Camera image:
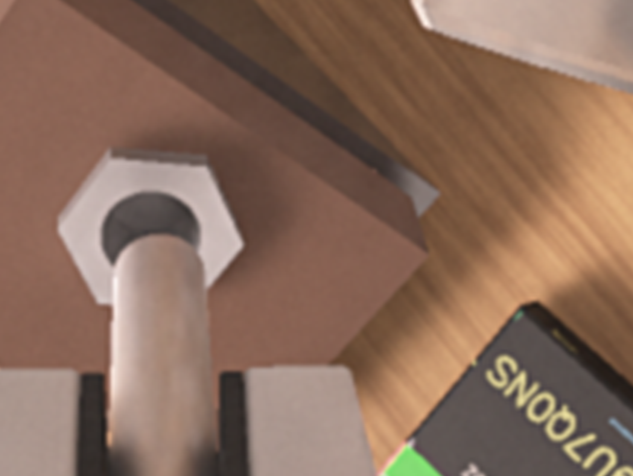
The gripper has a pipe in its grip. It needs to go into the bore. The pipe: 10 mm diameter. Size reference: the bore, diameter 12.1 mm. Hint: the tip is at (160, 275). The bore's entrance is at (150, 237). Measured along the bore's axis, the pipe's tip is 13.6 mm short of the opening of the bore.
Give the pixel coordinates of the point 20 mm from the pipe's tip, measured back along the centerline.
(161, 374)
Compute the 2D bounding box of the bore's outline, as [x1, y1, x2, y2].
[100, 190, 201, 282]
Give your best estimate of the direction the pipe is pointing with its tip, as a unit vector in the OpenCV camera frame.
[-0.01, -0.61, 0.80]
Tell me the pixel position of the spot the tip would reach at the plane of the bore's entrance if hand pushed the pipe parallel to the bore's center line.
(159, 218)
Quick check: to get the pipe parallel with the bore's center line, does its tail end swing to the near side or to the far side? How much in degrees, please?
0°
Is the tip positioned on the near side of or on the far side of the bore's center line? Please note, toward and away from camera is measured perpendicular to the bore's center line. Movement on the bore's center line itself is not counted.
Near side
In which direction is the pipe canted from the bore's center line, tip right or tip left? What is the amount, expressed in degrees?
0°
